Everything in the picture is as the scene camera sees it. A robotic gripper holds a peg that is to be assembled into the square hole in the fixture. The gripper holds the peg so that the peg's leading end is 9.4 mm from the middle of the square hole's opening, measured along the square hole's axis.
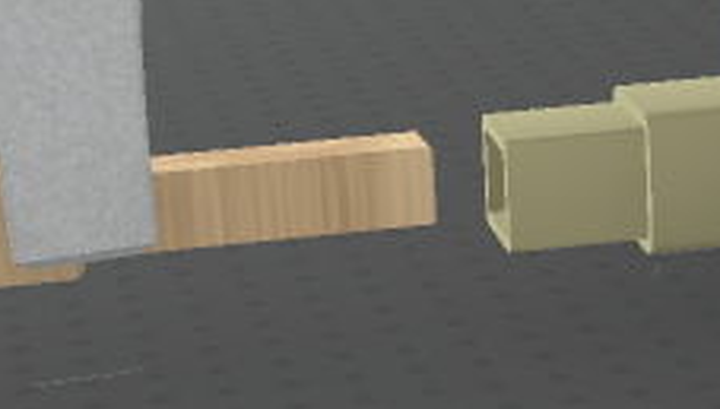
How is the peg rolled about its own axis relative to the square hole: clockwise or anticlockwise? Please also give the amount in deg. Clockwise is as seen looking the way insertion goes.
4 degrees anticlockwise
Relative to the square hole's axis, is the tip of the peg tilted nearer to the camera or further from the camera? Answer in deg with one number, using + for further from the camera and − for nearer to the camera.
0
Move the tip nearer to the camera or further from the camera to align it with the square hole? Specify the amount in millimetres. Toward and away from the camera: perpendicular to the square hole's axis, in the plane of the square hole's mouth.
Unclear from this view: probably between 4.0 mm nearer and 6.0 mm further. I'd look again from closer, or from another side.
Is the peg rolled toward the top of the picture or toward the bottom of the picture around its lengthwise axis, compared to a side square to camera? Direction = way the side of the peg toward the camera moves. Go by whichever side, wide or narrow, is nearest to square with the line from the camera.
down
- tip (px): (428, 176)
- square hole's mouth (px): (496, 182)
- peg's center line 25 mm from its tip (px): (233, 195)
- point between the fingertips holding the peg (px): (81, 237)
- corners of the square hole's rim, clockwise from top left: (485, 129), (503, 152), (507, 237), (489, 212)
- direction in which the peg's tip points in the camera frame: [0.99, -0.09, 0.13]
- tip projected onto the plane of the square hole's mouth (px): (500, 169)
